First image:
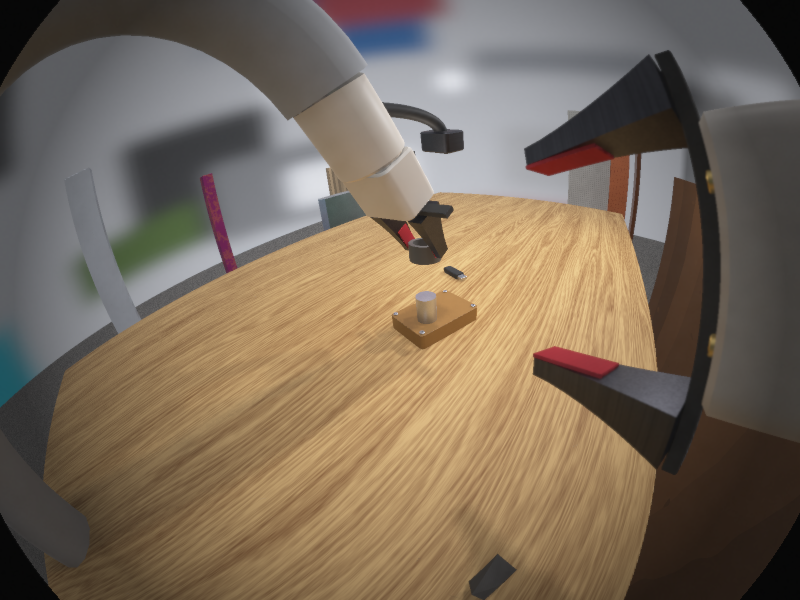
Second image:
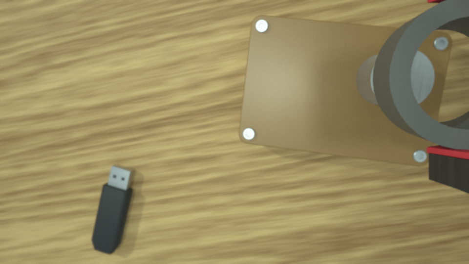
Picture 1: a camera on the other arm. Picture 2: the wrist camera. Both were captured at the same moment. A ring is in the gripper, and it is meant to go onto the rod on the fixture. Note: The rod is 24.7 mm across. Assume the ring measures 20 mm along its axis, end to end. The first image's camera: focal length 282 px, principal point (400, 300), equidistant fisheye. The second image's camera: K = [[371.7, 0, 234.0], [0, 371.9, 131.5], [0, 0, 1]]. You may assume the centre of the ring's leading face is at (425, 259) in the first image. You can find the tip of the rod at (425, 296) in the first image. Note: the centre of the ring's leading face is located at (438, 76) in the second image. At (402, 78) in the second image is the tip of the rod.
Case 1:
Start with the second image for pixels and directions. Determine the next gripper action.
Move the ring 3.8 mm to the far side. Then guide it straight on.
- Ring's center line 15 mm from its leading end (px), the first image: (424, 246)
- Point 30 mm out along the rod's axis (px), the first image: (424, 272)
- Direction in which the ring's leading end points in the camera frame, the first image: [0.07, 0.87, 0.48]
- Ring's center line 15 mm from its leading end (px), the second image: (461, 74)
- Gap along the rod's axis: 45.4 mm
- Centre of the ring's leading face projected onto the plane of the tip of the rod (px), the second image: (392, 79)
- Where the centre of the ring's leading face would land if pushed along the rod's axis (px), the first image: (427, 294)
